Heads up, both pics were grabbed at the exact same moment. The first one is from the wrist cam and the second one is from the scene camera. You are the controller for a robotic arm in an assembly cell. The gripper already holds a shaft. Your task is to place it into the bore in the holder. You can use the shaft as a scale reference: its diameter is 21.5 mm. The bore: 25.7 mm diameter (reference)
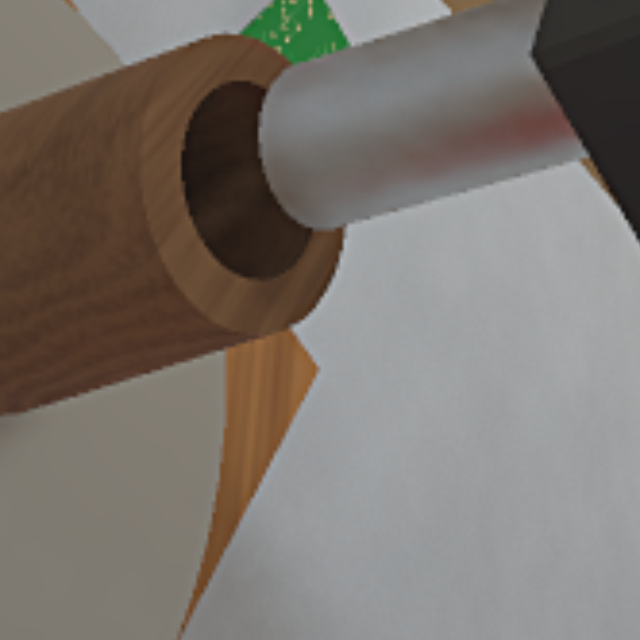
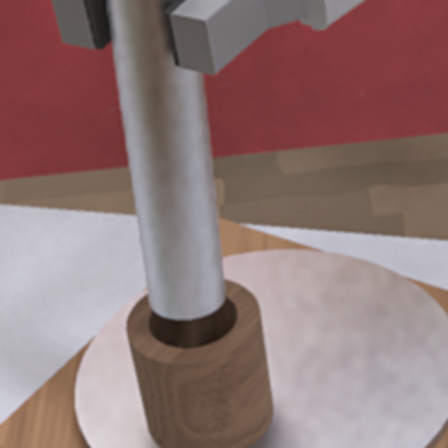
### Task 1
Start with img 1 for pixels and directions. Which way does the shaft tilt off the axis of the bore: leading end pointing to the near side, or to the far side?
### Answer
Far side
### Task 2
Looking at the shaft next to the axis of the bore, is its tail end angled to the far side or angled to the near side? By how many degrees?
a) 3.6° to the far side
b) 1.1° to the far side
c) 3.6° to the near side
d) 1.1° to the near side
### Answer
c
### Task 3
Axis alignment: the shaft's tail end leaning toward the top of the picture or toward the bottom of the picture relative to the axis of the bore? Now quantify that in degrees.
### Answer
Down, 1.9°
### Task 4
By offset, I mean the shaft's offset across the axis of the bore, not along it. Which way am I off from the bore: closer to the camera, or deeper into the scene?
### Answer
Deeper into the scene.
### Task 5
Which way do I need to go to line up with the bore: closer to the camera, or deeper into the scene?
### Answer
Closer to the camera.
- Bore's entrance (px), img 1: [254, 177]
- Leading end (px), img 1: [319, 144]
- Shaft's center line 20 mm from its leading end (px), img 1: [451, 104]
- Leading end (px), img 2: [187, 296]
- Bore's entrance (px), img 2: [193, 318]
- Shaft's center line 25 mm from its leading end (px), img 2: [178, 221]
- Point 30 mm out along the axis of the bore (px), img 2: [177, 234]
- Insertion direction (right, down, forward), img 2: [0.07, 0.75, 0.65]
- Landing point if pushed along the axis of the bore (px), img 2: [192, 322]
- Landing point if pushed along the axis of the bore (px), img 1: [256, 165]
